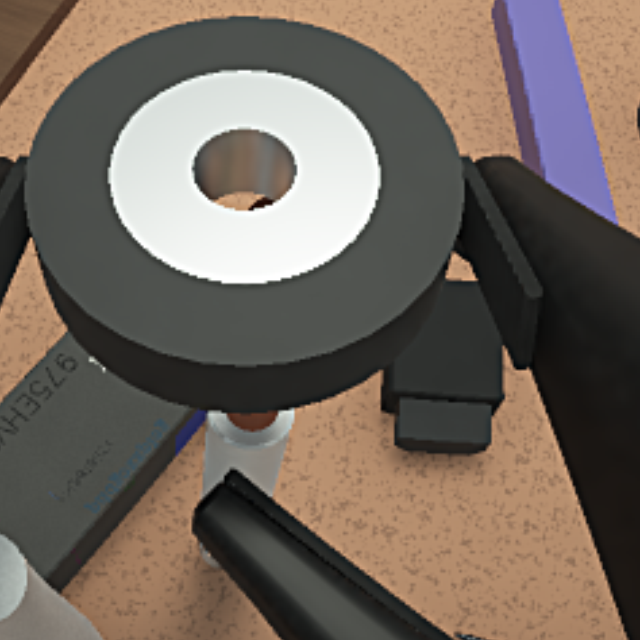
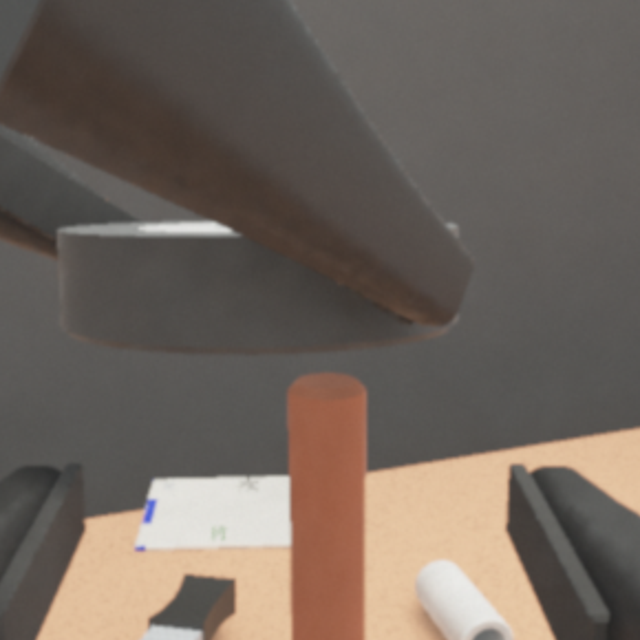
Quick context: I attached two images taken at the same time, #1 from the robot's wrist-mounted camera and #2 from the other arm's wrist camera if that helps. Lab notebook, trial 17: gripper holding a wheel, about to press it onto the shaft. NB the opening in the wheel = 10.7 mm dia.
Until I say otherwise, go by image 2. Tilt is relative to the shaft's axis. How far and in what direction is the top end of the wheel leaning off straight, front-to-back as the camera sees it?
4.1° away from the camera
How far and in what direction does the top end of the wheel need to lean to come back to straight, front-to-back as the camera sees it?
4.1° toward the camera
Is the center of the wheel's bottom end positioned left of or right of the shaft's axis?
Left
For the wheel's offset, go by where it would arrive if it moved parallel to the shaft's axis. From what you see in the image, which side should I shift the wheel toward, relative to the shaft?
The right
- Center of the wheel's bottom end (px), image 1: (244, 231)
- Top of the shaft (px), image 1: (282, 220)
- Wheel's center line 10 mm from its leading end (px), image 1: (244, 176)
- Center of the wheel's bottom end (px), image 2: (260, 324)
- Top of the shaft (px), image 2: (326, 380)
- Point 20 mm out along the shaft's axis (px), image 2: (326, 209)
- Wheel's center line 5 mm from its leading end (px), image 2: (259, 281)
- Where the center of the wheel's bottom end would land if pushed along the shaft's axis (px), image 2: (261, 381)
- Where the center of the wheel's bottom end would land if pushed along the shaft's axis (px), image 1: (241, 261)
